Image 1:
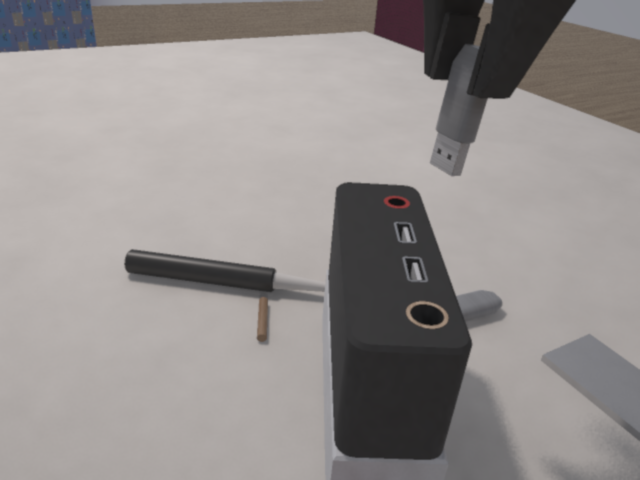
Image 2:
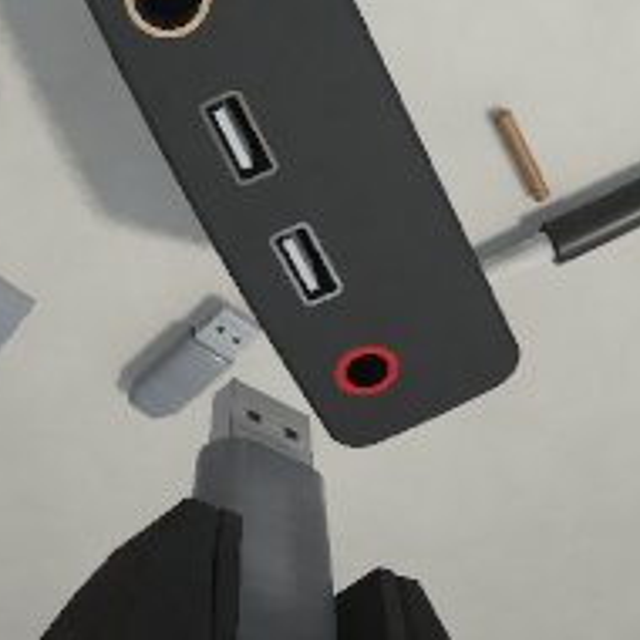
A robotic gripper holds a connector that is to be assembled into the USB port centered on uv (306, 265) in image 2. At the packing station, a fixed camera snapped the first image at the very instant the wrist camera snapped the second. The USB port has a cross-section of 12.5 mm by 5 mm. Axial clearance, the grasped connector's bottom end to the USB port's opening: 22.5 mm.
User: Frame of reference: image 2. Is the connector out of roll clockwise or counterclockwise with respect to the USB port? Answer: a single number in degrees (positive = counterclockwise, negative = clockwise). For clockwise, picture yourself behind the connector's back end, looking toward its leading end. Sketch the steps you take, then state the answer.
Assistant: Across its leading end, its midline runs from x=222, y=385 to x=300, y=424
Matched to the USB port, that would run from x=240, y=375 to x=282, y=434
So it's rolled about 28° counterclockwise
Answer: +28
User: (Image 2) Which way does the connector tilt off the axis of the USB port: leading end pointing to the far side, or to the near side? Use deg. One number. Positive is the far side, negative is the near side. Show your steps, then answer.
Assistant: Leading end at x=262, y=406
30 mm back along its center line: x=259, y=589
If it were straight, that would be at x=278, y=572
The difference has a component of 16.7 px to the far side
At about 5.93 px/mm, that's 16.7 / 5.93 = 2.8 mm
Its back end leans asin(2.8 / 30) = 5° that way, so its leading end points to the near side
Answer: -5
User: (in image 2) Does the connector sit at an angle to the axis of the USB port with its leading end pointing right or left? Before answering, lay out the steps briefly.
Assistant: Leading end at x=262, y=406
30 mm back along its center line: x=259, y=589
If it were straight, that would be at x=278, y=572
The difference has a component of 23.2 px left
At about 10.63 px/mm, that's 23.2 / 10.63 = 2.2 mm
Its back end leans asin(2.2 / 30) = 4° that way, so its leading end points right
Answer: right
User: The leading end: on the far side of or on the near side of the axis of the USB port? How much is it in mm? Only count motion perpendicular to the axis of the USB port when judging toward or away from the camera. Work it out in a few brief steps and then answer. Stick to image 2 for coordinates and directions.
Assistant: Image 2: leading end at x=262, y=406, USB port at x=306, y=265
Image 1: leading end at x=444, y=169, USB port at x=404, y=232
Let g be the gap along the axis, d the offset away from image 2's camera, and s the offset to the right in image 2
s ≈ -9.1 mm
In image 2 it looks 17.5 mm out along the axis: 0.45 g + 0.89 d + 0.07 s = 17.5
In image 1 it looks 23.5 mm out along the axis: 0.87 g + 0.49 d + 0.04 s = 23.5
Solving: g = 22.3 mm, d = 9.1 mm
Answer: far side, 9.1 mm
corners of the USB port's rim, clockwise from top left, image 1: x=395, y=223, x=409, y=223, x=414, y=241, x=400, y=241
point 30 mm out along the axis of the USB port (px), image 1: x=418, y=154
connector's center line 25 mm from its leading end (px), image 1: x=465, y=97
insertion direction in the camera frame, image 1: [-0.07, 0.85, 0.53]
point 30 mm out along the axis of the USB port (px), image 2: x=334, y=373
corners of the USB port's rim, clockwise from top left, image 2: x=273, y=239, x=304, y=225, x=339, y=289, x=309, y=302
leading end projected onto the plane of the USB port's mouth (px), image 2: x=254, y=322
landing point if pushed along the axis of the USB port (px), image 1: x=433, y=225
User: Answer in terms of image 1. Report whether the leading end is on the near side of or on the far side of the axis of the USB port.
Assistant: far side
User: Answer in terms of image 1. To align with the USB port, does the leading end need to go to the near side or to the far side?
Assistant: near side
